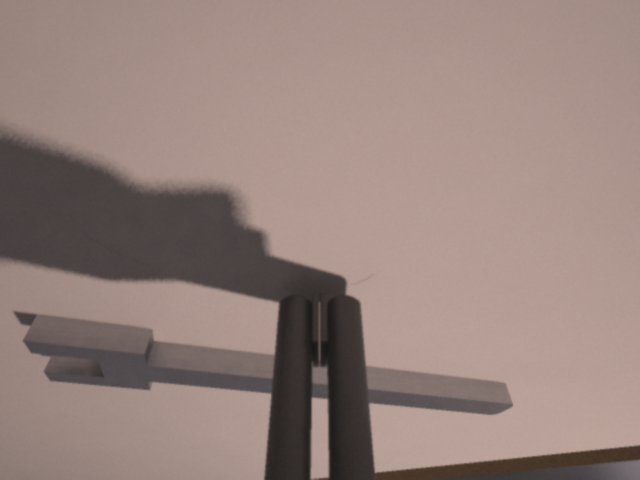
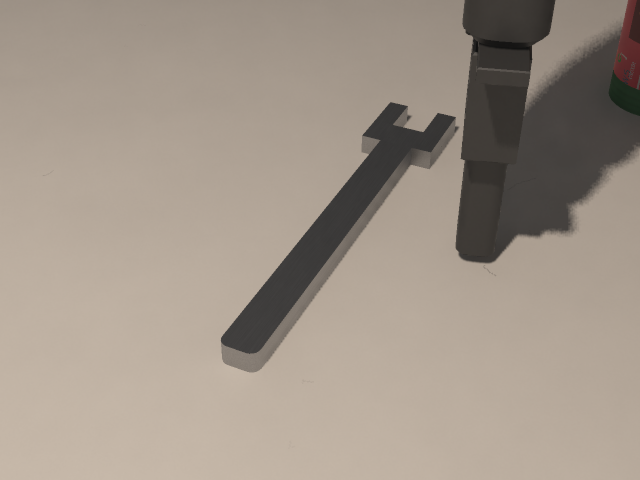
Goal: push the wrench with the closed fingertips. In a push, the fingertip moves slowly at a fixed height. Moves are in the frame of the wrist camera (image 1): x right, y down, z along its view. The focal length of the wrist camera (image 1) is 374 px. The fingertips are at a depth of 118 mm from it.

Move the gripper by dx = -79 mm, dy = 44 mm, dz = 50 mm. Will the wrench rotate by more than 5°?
Yes.

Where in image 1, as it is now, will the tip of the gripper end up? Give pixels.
(143, 385)

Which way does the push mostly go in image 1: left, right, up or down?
left

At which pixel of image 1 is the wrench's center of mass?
(281, 375)

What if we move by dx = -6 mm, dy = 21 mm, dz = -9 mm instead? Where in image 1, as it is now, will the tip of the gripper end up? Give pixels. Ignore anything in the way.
(297, 384)
